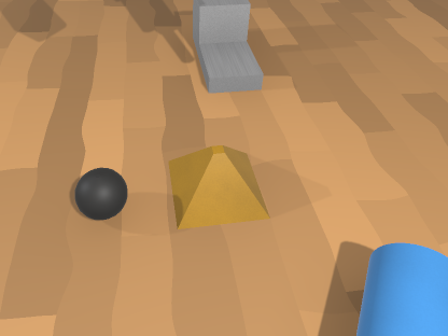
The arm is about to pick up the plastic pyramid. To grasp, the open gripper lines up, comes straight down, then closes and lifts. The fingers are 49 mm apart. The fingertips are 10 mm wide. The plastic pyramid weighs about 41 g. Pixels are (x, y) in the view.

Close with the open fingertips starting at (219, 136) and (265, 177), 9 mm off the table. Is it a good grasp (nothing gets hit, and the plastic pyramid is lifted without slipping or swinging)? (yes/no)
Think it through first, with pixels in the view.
Way in: clear.
The fingers overlap it by 7 mm from their tips.
They meet a corner or a slope.
That's too steep for friction to hold.
Answer: no
